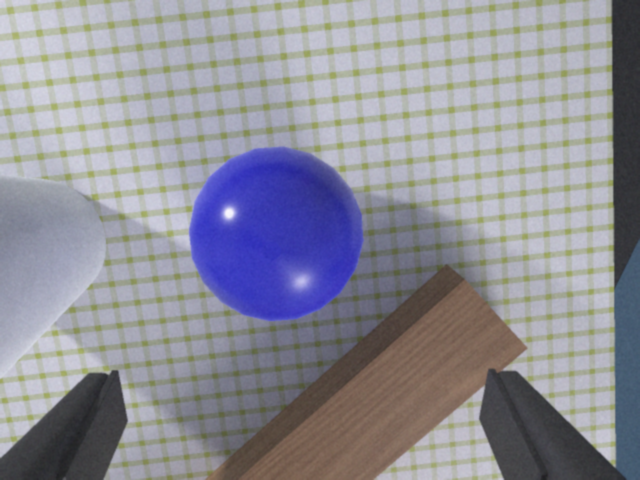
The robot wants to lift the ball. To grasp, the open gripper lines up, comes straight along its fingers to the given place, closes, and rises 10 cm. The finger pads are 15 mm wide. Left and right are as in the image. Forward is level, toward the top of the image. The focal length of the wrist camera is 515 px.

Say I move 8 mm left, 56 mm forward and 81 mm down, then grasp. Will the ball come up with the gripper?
No.

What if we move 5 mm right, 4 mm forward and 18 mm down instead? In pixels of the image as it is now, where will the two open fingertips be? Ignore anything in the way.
(165, 347) and (479, 346)

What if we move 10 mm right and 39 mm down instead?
(202, 332) and (470, 331)
